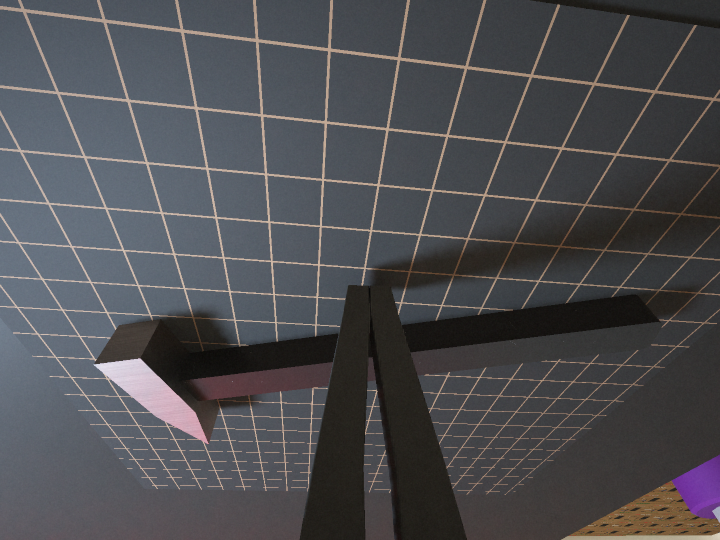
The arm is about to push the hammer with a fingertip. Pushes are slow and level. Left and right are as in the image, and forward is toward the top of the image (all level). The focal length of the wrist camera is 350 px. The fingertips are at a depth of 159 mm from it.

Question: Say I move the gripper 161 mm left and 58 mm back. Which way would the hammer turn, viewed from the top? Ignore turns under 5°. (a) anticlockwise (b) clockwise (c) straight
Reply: a
